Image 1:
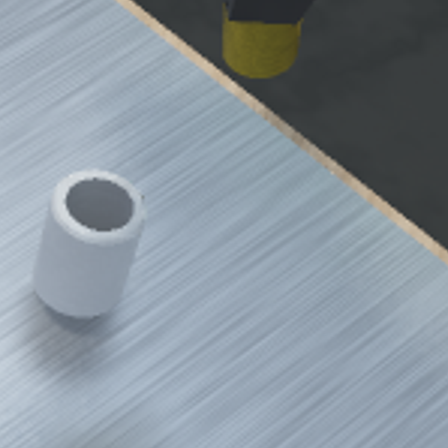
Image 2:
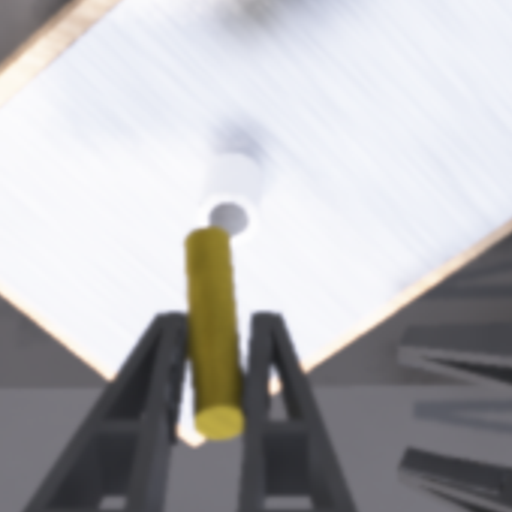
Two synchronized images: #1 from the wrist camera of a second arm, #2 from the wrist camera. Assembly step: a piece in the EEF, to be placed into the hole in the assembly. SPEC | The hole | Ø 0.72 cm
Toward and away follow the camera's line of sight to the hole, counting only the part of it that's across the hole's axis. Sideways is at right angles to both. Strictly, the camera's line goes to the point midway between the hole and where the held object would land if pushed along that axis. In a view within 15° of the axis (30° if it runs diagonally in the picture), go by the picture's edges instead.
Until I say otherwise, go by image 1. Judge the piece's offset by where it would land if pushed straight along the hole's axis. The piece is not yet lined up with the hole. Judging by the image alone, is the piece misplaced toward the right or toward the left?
Toward the right
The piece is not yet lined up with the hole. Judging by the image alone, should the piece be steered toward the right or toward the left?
Toward the left
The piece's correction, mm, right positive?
-10.1 mm
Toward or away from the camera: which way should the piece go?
Toward the camera
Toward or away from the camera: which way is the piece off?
Away from the camera
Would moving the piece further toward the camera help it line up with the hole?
Yes
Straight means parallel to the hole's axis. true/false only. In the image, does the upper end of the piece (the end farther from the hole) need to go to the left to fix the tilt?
false
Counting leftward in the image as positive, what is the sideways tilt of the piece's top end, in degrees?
9°
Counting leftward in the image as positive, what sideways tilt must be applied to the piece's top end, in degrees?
-9°
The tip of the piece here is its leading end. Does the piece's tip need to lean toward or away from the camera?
It needs to lean toward the camera.
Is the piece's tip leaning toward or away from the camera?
It's leaning away from the camera.
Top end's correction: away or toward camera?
away
